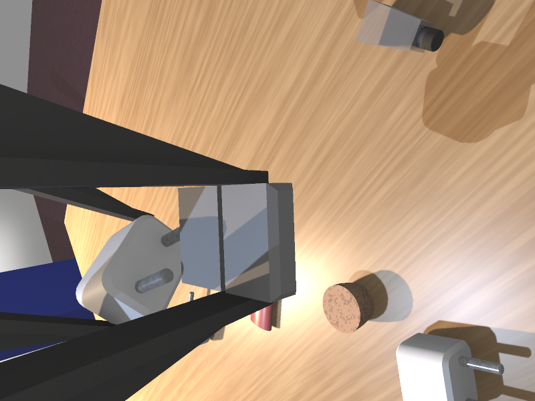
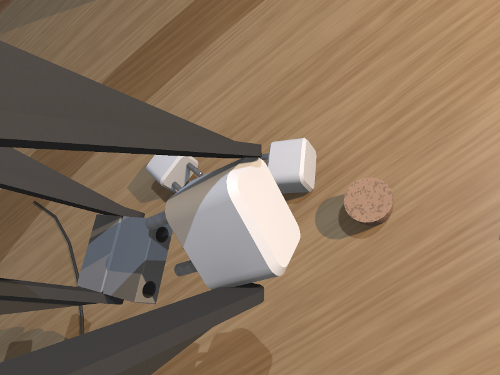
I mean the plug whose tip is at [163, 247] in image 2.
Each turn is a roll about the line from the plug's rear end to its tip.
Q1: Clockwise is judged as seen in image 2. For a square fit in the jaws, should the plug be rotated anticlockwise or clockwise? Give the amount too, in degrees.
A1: Clockwise, 23°
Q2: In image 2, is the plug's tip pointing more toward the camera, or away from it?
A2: Away
